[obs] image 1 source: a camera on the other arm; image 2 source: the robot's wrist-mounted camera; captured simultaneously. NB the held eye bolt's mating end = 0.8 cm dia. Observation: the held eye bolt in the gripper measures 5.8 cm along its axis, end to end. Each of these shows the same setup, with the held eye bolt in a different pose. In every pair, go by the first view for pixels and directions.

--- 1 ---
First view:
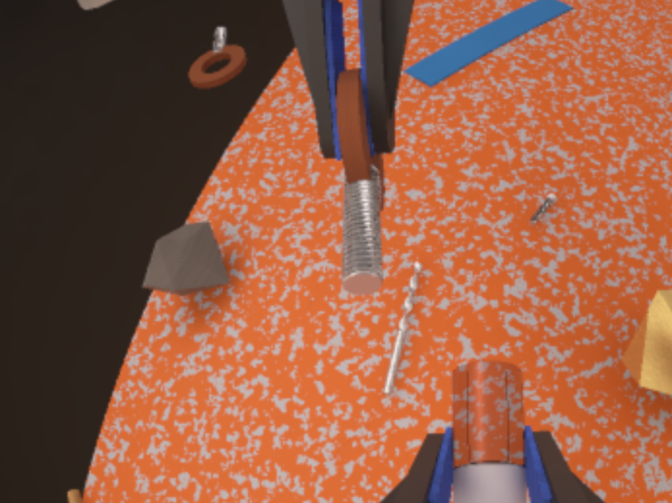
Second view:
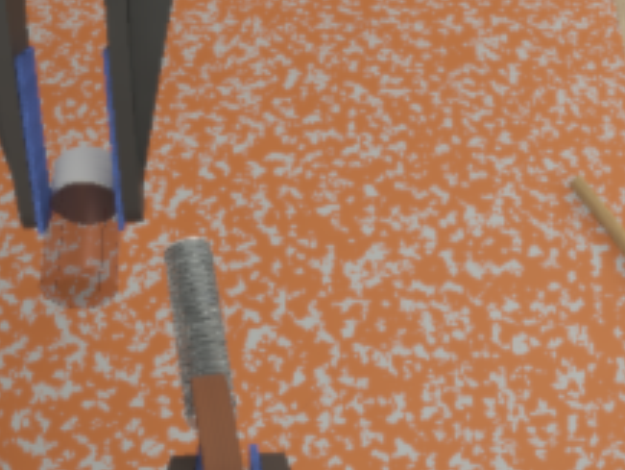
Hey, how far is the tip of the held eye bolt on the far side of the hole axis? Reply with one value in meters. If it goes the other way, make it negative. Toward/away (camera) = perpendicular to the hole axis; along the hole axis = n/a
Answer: -0.0221
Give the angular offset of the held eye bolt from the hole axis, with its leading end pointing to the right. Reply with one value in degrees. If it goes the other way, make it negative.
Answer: +6
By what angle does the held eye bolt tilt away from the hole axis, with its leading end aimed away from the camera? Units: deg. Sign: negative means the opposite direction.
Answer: -4
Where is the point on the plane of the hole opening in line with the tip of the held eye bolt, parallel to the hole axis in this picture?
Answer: [358, 329]

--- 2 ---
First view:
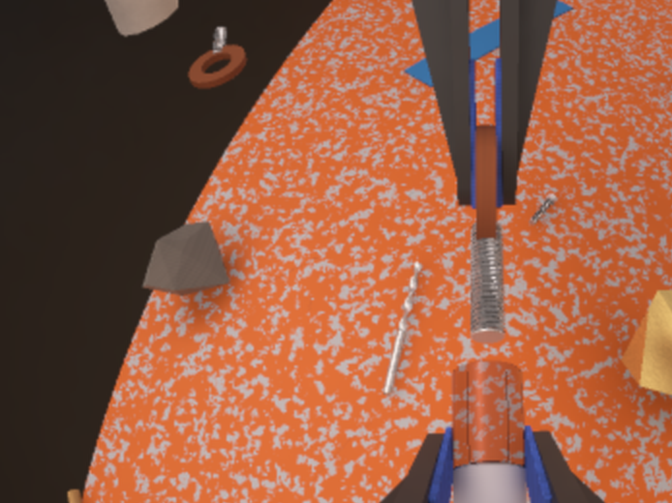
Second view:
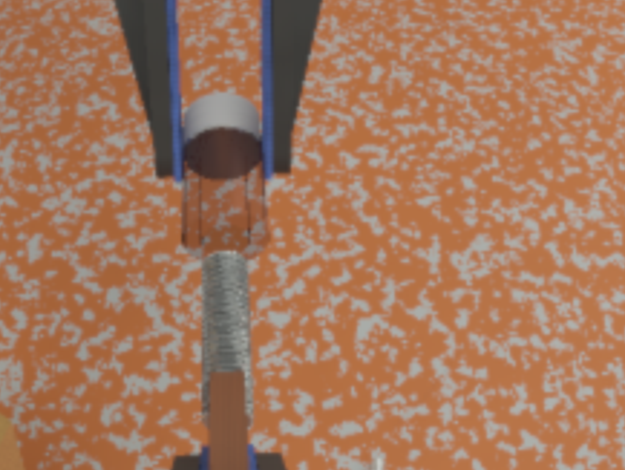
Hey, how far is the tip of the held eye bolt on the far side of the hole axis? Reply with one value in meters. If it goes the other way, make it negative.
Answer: -0.0025
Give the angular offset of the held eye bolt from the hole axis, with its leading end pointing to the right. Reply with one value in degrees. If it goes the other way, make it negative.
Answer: -1
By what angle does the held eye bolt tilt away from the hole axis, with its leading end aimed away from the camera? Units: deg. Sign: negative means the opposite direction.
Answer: +1
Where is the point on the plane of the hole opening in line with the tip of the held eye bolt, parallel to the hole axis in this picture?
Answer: [488, 368]
